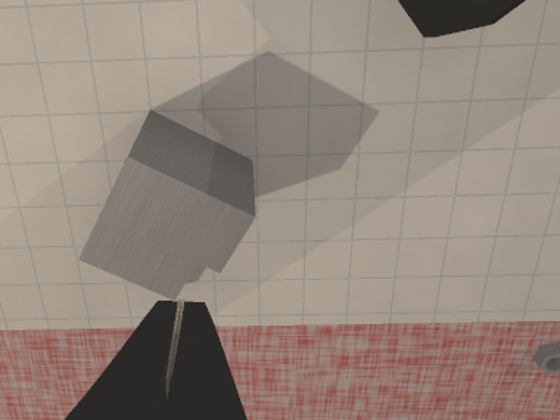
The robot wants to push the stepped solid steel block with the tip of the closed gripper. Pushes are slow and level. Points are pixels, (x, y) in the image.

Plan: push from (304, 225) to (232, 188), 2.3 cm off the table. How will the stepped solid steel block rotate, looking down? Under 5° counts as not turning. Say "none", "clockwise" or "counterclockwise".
counterclockwise
